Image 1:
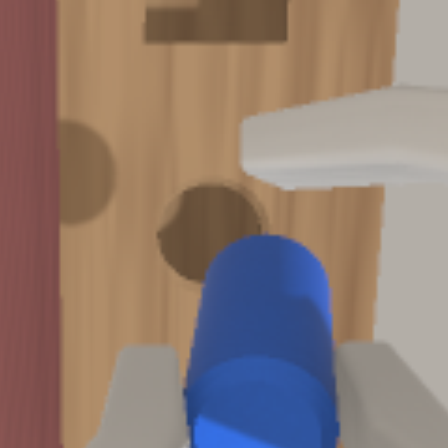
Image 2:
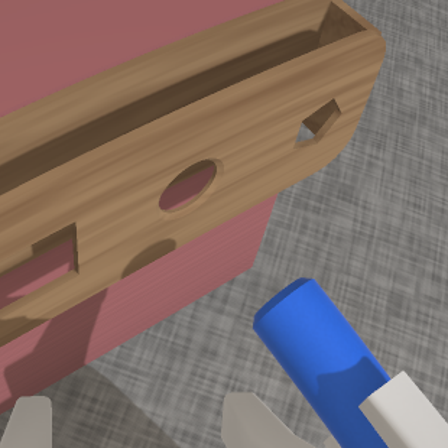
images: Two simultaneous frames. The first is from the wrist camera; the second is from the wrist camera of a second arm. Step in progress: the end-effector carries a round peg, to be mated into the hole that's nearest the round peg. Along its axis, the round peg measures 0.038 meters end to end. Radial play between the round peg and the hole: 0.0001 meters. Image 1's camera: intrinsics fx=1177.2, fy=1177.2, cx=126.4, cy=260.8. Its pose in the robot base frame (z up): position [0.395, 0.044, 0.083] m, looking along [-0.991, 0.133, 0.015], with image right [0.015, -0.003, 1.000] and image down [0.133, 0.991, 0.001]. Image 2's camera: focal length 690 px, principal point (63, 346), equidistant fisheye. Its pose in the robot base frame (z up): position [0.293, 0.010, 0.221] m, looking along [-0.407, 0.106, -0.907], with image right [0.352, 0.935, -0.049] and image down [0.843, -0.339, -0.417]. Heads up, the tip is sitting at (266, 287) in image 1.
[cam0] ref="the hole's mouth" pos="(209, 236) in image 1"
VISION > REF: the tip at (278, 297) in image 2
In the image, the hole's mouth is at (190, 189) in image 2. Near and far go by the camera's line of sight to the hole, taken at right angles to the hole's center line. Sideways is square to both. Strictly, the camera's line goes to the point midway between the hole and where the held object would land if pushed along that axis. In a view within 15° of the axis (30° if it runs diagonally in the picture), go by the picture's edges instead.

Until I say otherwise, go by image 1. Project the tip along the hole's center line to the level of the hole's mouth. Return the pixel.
(239, 216)
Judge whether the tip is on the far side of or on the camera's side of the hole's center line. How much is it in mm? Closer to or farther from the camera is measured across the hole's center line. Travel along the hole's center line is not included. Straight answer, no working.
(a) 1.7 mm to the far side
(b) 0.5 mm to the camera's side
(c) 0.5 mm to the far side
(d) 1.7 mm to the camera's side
d
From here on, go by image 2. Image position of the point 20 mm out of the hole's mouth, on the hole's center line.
(246, 254)
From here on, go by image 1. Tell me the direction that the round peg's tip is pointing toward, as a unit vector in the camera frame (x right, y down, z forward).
[0.13, -0.37, 0.92]
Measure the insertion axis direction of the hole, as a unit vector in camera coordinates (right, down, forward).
[-0.01, -0.31, 0.95]
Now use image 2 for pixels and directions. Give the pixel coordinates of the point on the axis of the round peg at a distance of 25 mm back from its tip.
(354, 397)
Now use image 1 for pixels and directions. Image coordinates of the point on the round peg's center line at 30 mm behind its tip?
(259, 398)
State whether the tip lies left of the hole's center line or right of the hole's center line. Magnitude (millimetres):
right, 5.3 mm
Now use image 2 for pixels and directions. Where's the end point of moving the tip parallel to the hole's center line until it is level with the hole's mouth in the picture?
(181, 183)
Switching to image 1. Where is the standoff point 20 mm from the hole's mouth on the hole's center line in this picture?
(221, 278)
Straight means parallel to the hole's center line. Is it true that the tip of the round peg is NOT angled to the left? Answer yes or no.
yes
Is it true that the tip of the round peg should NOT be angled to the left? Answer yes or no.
no
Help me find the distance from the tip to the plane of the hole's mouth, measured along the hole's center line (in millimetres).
33.2 mm
